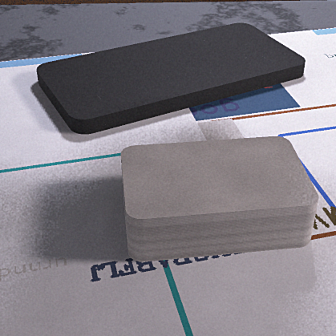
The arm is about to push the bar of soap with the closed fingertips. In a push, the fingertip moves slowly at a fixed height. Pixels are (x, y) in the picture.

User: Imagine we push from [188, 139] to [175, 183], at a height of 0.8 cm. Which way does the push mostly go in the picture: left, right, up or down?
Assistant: down

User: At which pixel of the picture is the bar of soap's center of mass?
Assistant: [213, 194]

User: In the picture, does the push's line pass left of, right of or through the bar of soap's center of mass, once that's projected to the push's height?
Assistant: Left of it

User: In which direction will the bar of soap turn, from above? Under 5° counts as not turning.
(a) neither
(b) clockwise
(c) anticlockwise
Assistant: c
